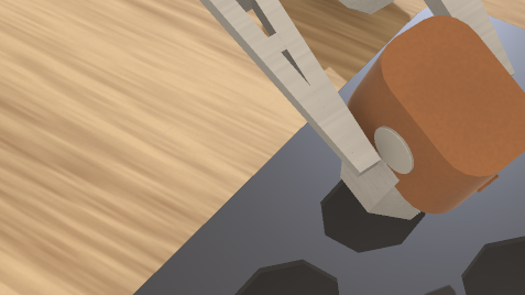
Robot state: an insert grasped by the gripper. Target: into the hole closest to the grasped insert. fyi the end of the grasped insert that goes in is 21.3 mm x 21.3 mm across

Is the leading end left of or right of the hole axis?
Right

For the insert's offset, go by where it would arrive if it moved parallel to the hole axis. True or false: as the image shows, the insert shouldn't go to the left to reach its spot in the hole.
False

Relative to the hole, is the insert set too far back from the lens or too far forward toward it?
Too far forward toward the lens, 3.9 mm.

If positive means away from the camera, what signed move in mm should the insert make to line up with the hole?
+3.9 mm

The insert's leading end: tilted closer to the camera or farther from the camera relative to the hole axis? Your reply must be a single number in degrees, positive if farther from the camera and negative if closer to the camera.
23.4

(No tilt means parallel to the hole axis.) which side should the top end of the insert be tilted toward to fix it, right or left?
left
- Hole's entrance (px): [372, 208]
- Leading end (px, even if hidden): [391, 168]
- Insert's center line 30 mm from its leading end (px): [445, 110]
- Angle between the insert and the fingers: 86.0 deg

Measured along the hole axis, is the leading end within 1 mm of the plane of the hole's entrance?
No
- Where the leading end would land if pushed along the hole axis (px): [399, 217]
